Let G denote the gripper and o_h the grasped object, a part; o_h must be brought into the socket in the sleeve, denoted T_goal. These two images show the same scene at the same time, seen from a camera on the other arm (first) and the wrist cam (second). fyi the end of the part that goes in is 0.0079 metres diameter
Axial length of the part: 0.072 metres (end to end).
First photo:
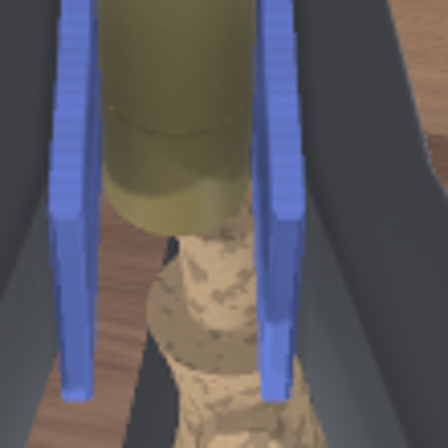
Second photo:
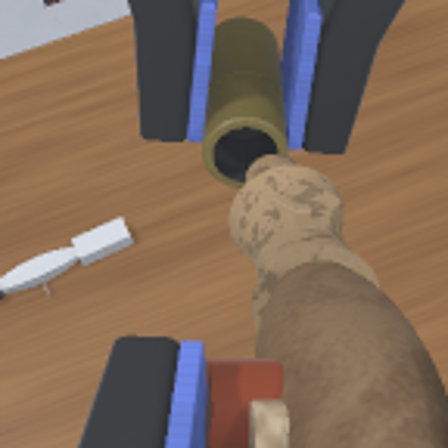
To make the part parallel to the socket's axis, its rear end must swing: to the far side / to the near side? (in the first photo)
far side
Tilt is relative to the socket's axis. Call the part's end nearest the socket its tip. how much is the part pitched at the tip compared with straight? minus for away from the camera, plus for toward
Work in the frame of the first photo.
-8°
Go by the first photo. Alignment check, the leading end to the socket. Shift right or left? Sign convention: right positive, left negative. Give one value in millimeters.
-3.7
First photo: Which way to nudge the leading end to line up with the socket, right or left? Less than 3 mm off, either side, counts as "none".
left
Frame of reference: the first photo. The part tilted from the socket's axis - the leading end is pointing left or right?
left
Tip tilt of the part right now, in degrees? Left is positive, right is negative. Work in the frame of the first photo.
+6°
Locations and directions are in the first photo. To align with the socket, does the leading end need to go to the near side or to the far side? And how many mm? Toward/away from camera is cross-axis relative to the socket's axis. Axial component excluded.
near side, 0.6 mm
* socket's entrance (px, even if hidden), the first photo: (176, 176)
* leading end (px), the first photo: (222, 206)
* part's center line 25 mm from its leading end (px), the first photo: (245, 411)
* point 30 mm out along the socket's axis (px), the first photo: (176, 383)
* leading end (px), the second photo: (273, 179)
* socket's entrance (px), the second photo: (245, 155)
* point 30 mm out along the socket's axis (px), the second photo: (251, 292)
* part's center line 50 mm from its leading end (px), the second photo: (347, 393)
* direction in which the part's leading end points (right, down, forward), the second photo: [-0.18, -0.41, 0.89]
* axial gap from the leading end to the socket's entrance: 4.6 mm
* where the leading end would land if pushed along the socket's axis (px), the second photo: (272, 160)
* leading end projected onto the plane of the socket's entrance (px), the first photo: (223, 171)
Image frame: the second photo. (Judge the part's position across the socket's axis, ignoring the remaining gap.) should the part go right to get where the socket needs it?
no
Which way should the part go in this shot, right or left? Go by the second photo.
It should go left.
